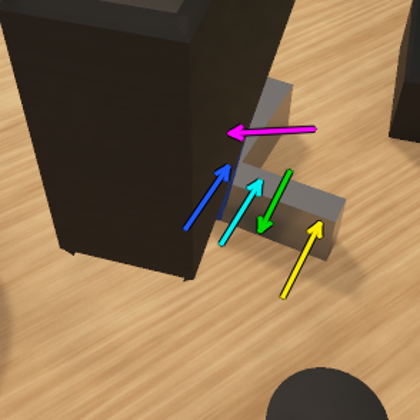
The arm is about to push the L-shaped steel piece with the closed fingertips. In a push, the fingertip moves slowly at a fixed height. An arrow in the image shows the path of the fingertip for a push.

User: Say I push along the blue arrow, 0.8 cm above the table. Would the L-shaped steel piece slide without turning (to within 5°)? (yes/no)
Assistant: no
